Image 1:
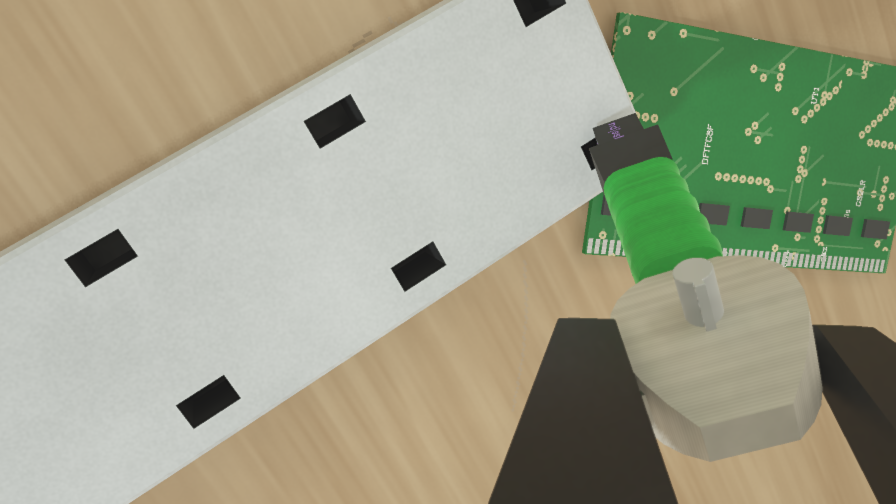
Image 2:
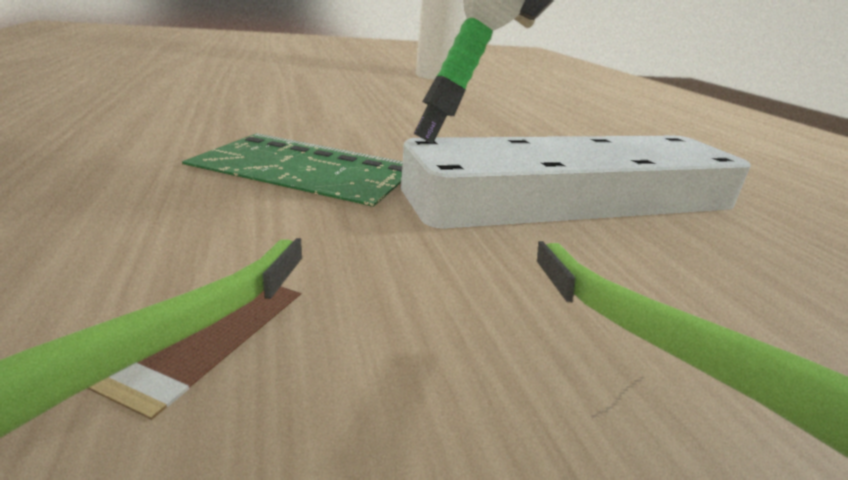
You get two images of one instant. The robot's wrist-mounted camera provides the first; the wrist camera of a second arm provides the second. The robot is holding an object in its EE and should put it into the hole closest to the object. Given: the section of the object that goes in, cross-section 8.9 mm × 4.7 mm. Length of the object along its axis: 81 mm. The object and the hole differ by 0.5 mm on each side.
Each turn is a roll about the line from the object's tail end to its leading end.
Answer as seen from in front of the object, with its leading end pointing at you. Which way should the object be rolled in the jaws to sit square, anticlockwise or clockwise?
anticlockwise

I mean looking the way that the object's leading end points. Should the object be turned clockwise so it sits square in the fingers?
yes

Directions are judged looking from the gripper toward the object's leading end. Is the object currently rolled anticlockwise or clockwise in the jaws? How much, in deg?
23.6° anticlockwise

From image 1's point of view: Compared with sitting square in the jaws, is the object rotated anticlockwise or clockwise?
anticlockwise
